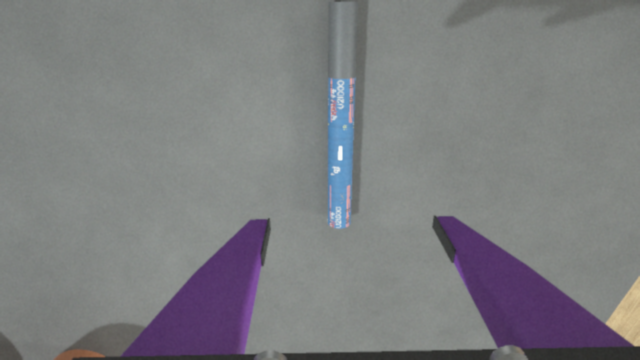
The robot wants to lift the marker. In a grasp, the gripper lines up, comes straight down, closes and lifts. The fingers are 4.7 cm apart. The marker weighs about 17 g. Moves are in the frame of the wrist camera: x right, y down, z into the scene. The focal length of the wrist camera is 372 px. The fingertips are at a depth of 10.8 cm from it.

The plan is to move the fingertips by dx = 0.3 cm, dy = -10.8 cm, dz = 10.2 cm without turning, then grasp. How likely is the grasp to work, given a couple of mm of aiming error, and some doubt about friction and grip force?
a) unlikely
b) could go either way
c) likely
c

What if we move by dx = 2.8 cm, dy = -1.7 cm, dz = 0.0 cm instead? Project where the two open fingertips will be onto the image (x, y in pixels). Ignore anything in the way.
(367, 166) and (529, 164)

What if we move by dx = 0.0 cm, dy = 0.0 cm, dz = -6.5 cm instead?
(195, 290) and (601, 282)

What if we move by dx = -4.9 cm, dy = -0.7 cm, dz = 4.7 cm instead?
(166, 194) and (280, 192)

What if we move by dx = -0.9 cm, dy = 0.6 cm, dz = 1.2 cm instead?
(247, 238) and (394, 236)
